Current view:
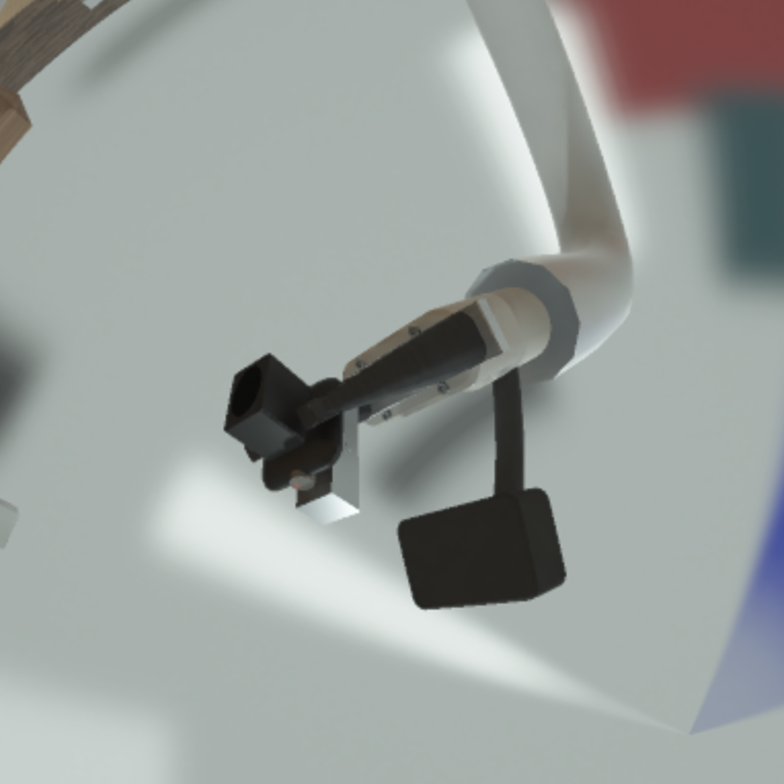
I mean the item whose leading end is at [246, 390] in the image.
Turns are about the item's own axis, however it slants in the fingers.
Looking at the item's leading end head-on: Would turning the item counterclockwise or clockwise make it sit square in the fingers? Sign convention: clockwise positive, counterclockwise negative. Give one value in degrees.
15

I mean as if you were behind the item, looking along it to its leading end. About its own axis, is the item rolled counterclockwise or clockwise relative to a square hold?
clockwise

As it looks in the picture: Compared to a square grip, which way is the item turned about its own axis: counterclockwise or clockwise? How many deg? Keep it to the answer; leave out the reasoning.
counterclockwise, 15°

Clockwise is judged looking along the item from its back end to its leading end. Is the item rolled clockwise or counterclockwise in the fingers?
clockwise
